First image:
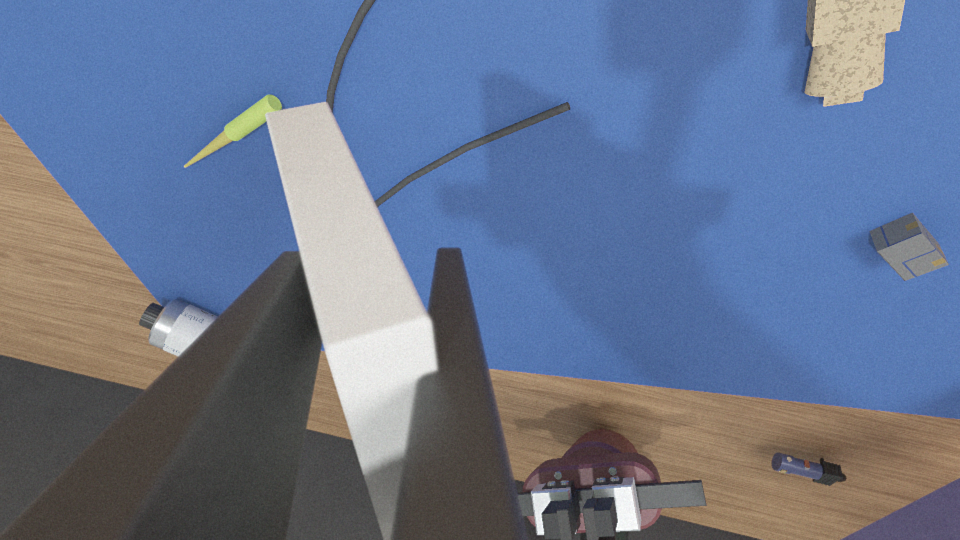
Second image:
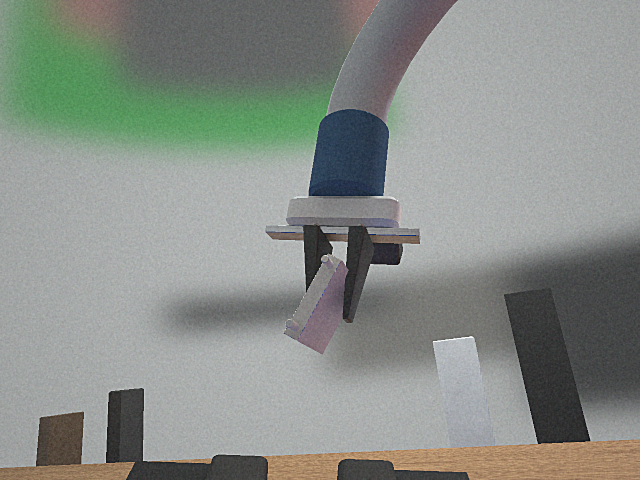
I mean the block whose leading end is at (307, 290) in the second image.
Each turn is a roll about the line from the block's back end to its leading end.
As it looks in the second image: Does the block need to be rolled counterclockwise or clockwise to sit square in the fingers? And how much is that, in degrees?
Counterclockwise, 22°
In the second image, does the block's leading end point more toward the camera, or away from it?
Toward
